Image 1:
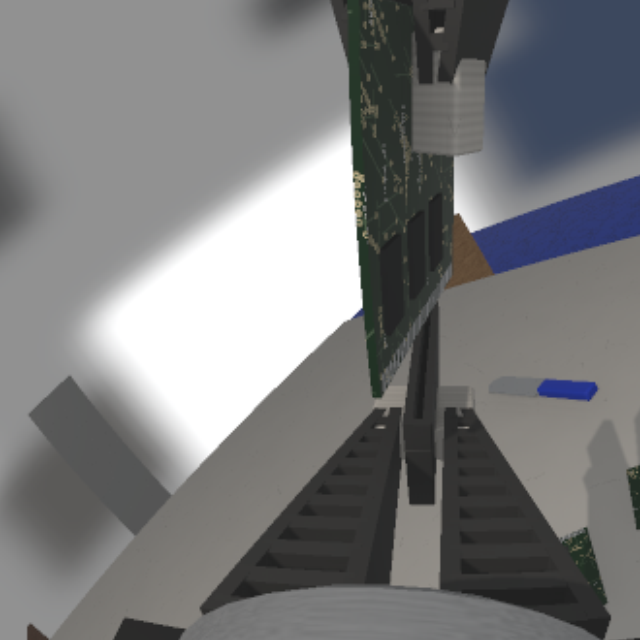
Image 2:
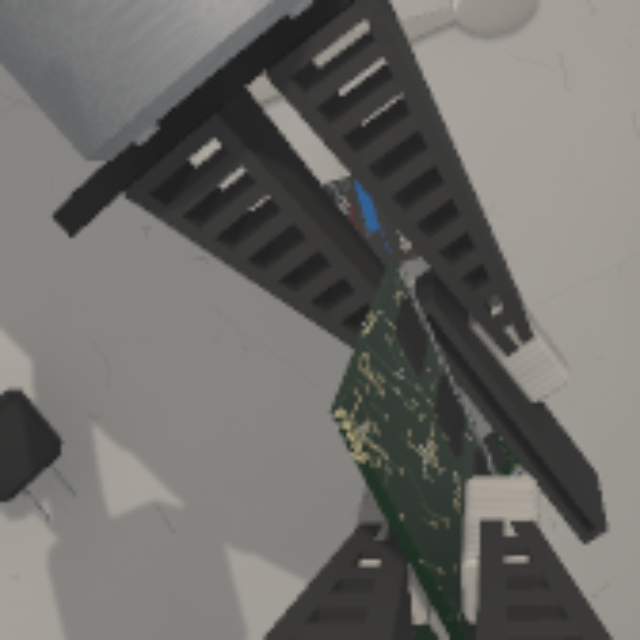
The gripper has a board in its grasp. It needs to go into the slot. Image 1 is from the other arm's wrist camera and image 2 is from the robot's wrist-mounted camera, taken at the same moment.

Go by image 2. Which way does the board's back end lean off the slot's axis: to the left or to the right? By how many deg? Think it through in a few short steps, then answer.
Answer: Leading end at (460, 403)
50 mm back along its center line: (446, 555)
If it were straight, that would be at (449, 560)
The difference has a component of 2.6 px to the left
At about 7.87 px/mm, that's 2.6 / 7.87 = 0.3 mm
Its back end leans asin(0.3 / 50) = 0° that way
So: 0°
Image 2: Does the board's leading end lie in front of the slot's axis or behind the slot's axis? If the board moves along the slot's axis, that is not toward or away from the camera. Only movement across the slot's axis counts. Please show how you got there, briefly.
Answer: Image 2: leading end at (460, 403), slot at (511, 428)
Image 1: leading end at (420, 323), slot at (423, 351)
Let g be the gap along the axis, d the offset away from image 2's camera, and s the offset to the right in image 2
s ≈ -9.3 mm
In image 2 it looks -4.6 mm out along the axis: 0.42 g + 0.91 d + 0.05 s = -4.6
In image 1 it looks 5.9 mm out along the axis: 0.86 g + 0.39 d + 0.33 s = 5.9
Solving: g = 15.8 mm, d = -11.8 mm
So: In front
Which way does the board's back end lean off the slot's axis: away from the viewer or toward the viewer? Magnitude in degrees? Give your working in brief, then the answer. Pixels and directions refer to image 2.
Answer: Leading end at (460, 403)
50 mm back along its center line: (446, 555)
If it were straight, that would be at (449, 560)
The difference has a component of 4.8 px toward the viewer
At about 6.72 px/mm, that's 4.8 / 6.72 = 0.7 mm
Its back end leans asin(0.7 / 50) = 1° that way, so its leading end points away from the viewer
So: Toward, 1°
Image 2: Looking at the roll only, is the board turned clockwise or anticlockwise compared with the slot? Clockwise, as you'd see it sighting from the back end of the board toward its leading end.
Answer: Clockwise
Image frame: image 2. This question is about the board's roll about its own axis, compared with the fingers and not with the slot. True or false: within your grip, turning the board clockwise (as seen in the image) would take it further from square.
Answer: False
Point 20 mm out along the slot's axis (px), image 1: (421, 277)
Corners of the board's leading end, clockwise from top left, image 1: (446, 275), (452, 275), (382, 397), (373, 396)
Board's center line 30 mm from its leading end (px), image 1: (416, 182)
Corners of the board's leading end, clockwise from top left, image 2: (391, 265), (400, 261), (523, 527), (515, 530)
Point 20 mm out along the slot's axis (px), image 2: (513, 477)
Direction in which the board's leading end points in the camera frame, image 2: [-0.03, -0.45, 0.89]
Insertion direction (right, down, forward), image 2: [-0.03, -0.46, 0.89]
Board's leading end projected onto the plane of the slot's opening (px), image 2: (463, 369)
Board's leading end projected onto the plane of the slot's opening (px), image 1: (422, 385)
